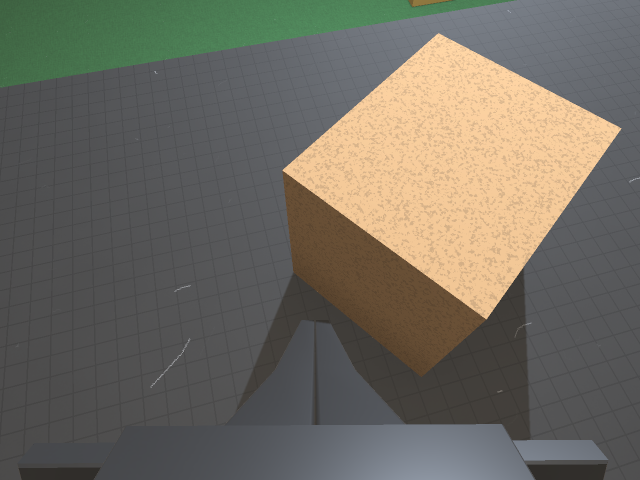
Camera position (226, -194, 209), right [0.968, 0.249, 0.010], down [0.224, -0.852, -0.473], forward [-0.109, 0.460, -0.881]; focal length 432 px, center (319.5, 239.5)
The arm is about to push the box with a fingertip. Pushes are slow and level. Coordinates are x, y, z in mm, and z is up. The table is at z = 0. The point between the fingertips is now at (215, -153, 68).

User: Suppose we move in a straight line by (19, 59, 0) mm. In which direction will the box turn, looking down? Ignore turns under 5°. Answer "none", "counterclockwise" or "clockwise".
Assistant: clockwise
